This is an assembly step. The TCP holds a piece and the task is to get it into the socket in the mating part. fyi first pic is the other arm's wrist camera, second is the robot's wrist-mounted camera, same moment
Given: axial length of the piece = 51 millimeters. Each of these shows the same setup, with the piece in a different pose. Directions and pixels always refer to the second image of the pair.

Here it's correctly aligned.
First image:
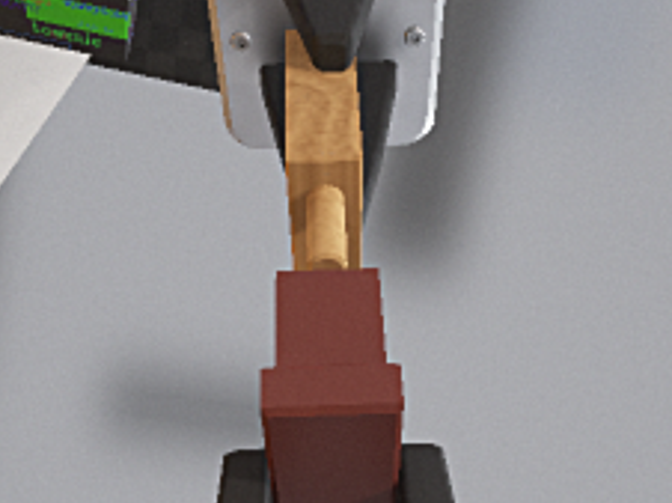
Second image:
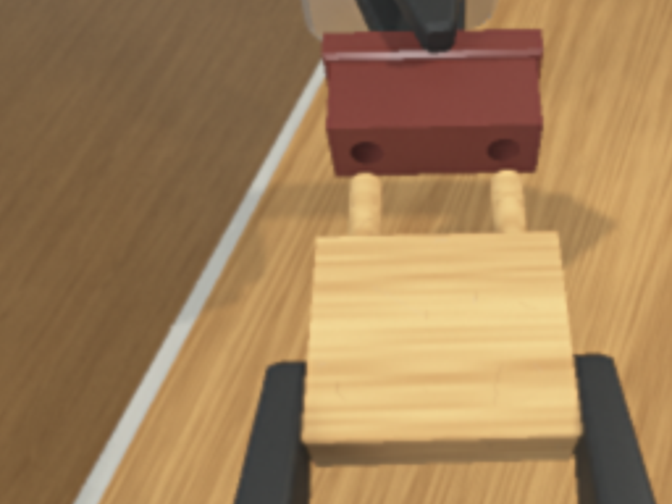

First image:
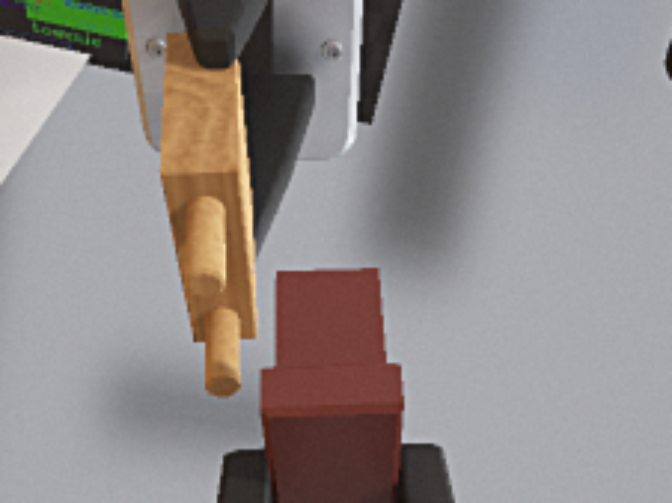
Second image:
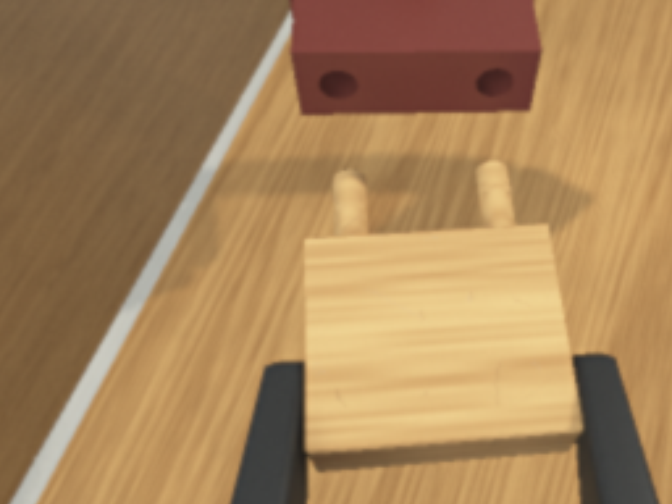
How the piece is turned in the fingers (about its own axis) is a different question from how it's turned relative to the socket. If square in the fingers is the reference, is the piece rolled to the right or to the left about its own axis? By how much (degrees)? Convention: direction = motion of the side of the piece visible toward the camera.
1° right
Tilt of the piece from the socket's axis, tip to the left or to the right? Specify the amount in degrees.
2° left
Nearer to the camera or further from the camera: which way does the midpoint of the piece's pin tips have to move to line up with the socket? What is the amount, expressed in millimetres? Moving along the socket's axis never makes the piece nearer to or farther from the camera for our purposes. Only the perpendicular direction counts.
17.5 mm nearer
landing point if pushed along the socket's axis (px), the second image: [419, 154]

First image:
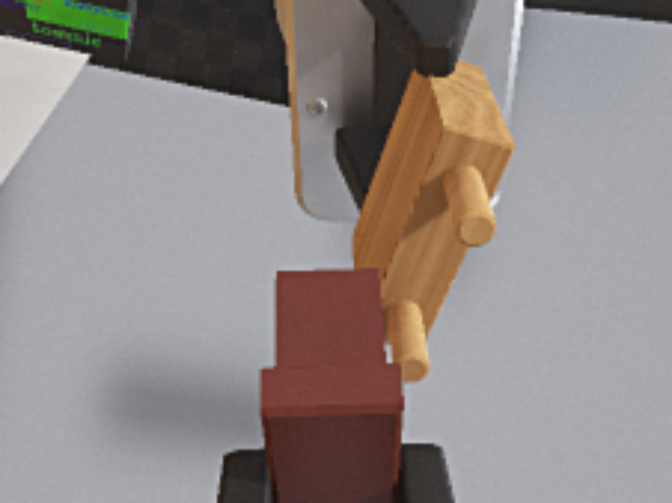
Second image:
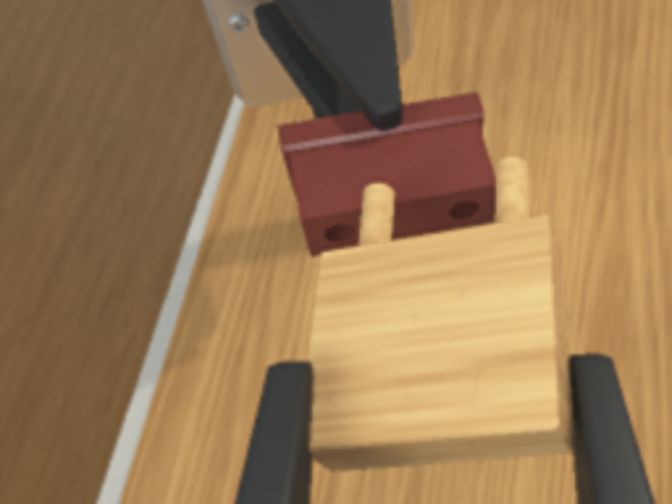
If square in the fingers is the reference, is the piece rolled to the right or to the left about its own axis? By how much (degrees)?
19° left
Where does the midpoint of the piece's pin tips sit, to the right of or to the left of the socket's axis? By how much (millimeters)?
9.8 mm right
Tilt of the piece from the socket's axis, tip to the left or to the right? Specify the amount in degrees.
14° right
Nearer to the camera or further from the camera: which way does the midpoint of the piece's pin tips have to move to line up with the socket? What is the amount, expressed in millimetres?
15.6 mm further
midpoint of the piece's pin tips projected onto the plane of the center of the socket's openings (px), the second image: [439, 162]

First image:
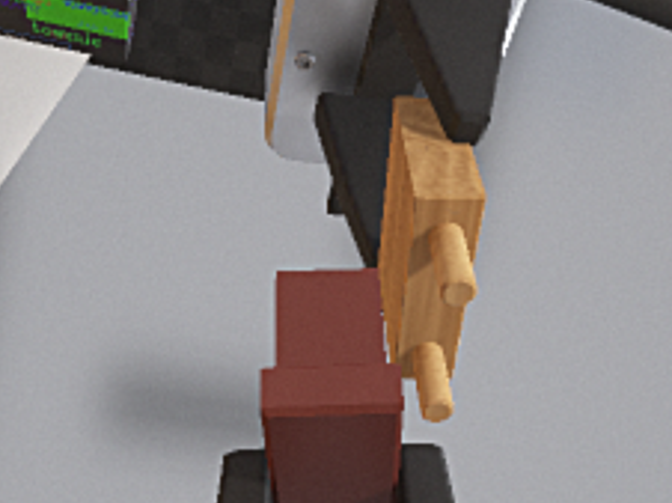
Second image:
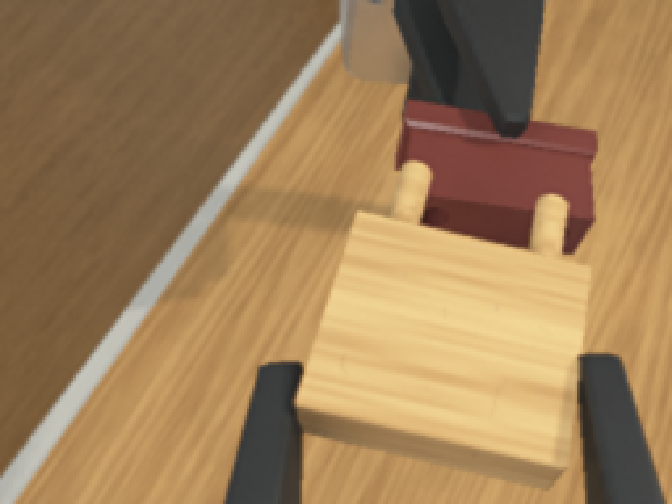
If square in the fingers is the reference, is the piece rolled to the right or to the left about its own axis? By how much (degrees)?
8° right
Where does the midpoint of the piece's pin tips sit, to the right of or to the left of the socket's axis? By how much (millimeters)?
1.9 mm left
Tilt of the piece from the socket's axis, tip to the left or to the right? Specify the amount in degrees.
9° right
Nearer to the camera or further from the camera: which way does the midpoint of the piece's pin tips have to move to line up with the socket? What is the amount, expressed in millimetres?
19.9 mm further
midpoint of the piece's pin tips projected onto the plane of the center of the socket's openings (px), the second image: [485, 163]

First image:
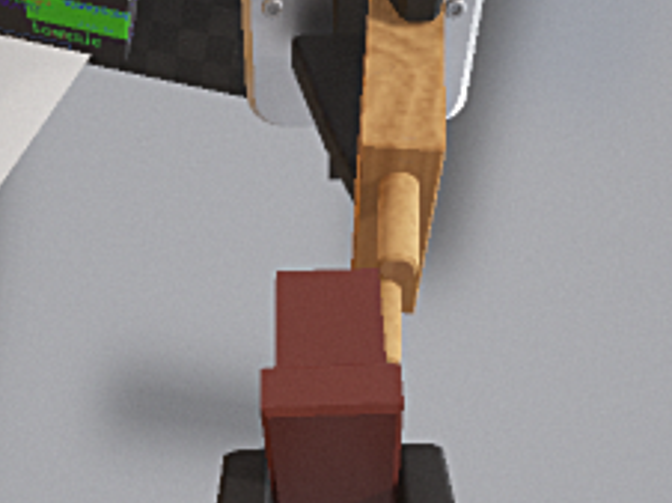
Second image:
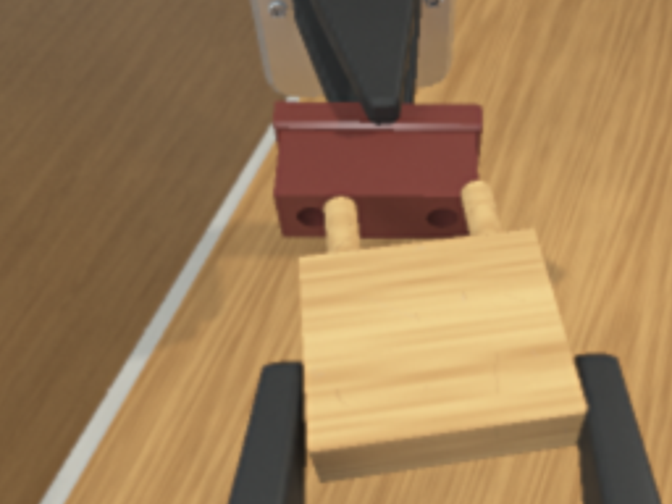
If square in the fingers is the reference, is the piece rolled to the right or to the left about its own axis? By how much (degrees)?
0°
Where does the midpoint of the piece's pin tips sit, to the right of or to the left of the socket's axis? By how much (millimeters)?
5.7 mm right
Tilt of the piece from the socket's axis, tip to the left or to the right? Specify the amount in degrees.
7° left
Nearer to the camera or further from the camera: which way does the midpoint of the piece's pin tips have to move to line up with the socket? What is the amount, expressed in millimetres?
8.9 mm further
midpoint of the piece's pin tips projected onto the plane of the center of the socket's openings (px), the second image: [408, 189]

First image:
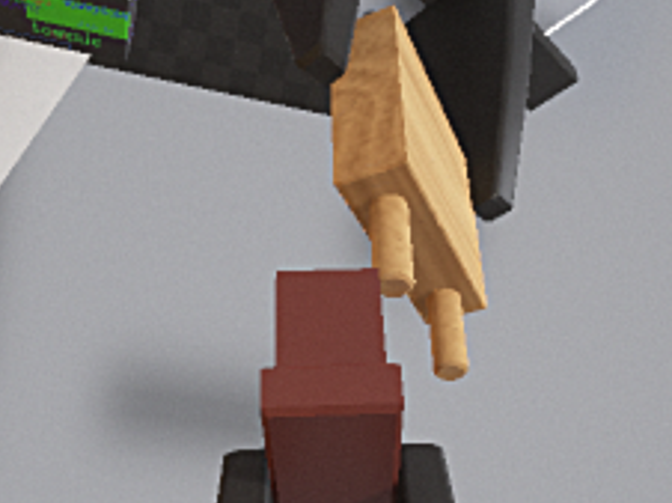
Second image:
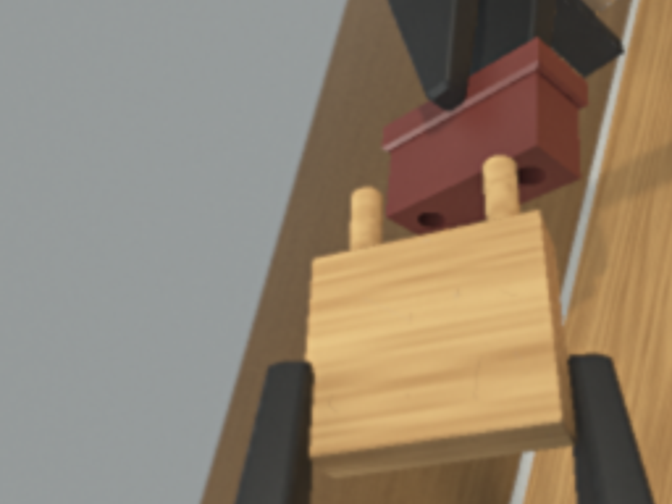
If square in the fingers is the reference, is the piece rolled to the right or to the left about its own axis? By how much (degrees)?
19° left
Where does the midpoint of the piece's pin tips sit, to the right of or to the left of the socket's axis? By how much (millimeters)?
9.0 mm left
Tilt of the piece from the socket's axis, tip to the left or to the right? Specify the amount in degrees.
4° left
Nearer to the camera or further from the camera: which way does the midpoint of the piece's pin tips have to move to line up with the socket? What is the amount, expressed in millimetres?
11.4 mm further
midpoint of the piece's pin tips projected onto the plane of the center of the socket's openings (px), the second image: [432, 163]
